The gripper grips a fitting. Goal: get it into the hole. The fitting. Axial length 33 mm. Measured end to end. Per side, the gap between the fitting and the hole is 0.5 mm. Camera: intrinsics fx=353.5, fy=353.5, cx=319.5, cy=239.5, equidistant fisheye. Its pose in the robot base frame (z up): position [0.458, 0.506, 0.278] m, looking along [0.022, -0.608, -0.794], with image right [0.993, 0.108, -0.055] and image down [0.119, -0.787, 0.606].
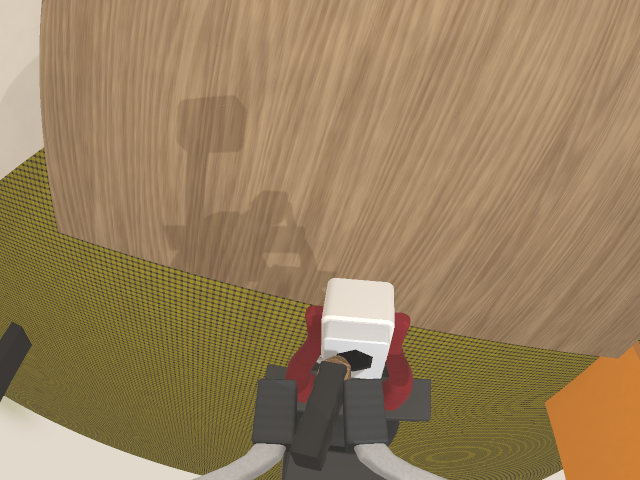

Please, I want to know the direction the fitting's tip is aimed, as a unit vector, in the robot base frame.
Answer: [0.22, 0.01, -0.98]
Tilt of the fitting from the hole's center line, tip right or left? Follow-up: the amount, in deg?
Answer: Right, 8 degrees
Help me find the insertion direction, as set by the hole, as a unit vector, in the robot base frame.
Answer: [0.08, 0.00, -1.00]
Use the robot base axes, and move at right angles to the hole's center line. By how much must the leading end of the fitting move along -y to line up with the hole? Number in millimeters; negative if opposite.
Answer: 0
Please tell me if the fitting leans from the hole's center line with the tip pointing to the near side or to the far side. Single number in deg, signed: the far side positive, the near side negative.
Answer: 1
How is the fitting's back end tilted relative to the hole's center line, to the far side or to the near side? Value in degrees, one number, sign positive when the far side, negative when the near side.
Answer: -1
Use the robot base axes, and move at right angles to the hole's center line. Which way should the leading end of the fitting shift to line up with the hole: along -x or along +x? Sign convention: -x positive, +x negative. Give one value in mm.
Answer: -4
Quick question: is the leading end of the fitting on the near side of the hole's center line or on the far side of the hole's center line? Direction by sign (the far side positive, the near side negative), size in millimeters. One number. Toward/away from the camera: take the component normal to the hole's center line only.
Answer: -1
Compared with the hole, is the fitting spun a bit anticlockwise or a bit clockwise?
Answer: anticlockwise
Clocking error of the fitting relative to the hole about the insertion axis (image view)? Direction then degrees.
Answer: CCW 5 deg
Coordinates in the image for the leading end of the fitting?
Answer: (339, 359)
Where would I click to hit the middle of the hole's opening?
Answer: (354, 361)
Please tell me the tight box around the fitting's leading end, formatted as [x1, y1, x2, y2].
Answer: [333, 355, 345, 363]
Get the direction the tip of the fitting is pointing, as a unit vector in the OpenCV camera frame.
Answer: [0.27, -0.57, 0.77]
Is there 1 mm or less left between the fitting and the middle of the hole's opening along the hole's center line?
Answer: Yes
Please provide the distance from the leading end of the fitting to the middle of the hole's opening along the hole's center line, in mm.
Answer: 0 mm
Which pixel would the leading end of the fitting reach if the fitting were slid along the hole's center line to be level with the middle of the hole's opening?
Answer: (339, 358)
